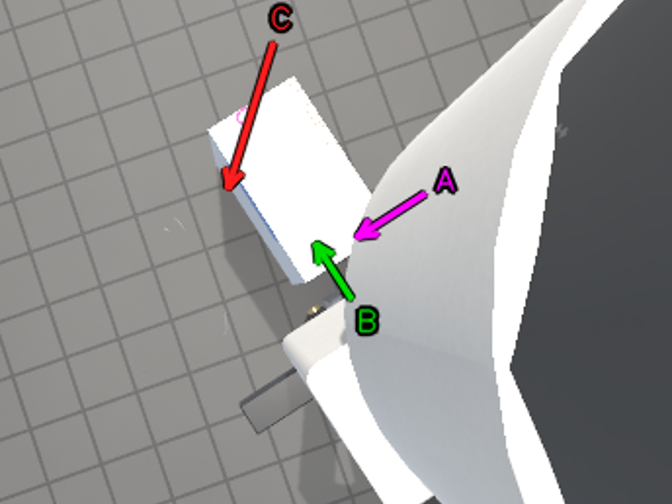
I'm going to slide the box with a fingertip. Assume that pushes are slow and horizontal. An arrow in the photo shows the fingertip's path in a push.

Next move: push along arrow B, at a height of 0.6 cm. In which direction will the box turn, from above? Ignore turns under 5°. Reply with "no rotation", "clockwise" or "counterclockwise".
no rotation
